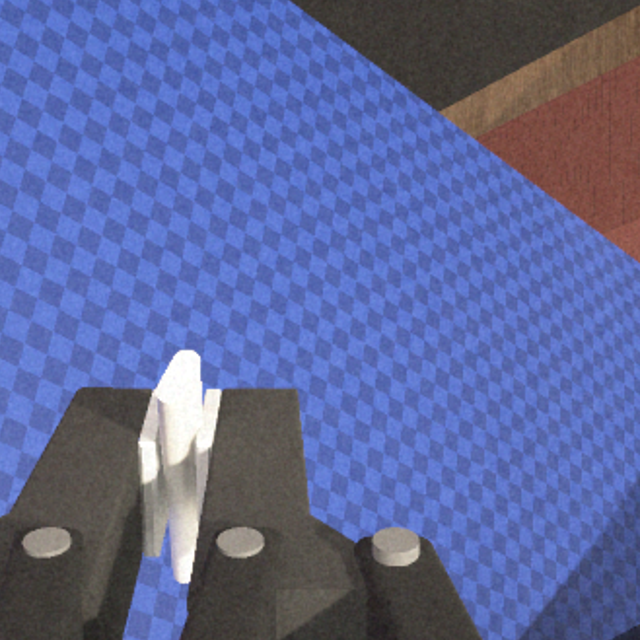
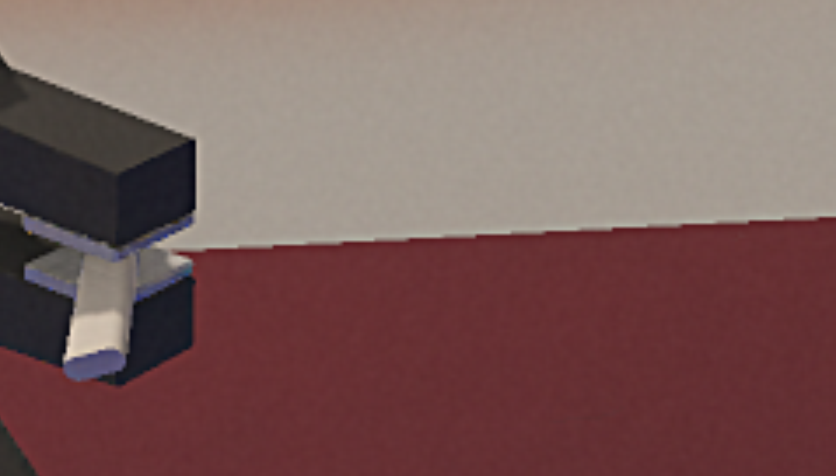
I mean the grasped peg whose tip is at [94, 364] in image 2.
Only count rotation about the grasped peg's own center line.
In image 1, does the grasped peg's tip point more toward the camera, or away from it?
Away
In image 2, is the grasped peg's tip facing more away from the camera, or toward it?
Toward
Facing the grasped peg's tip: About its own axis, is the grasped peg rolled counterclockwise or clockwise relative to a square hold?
Counterclockwise
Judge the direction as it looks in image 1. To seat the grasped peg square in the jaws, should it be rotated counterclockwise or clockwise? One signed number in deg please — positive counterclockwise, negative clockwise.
21.6
